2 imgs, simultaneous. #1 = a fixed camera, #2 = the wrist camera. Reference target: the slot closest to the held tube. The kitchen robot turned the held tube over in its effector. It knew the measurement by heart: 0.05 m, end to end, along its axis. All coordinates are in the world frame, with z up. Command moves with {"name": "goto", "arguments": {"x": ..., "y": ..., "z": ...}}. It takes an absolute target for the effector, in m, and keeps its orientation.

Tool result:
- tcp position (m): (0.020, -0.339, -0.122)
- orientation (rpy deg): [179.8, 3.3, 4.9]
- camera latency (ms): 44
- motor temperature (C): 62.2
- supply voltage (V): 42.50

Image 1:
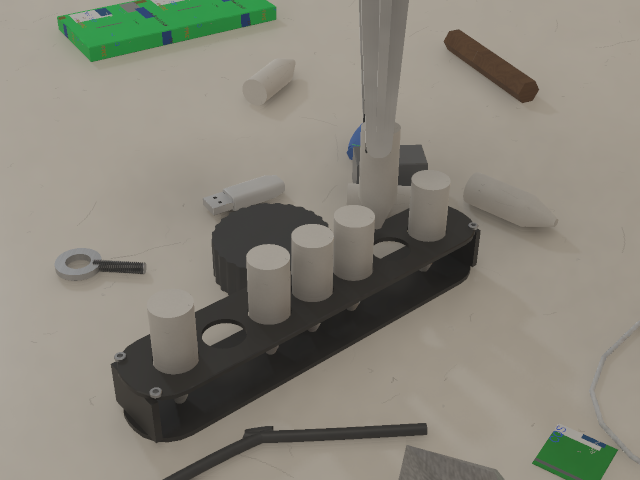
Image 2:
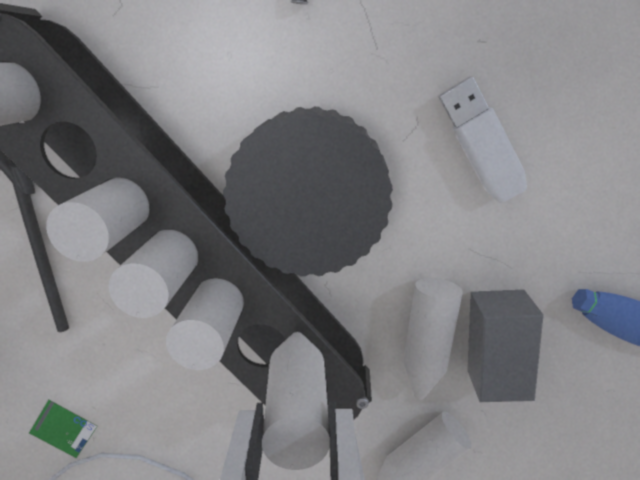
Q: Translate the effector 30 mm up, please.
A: {"name": "goto", "arguments": {"x": 0.020, "y": -0.339, "z": -0.092}}
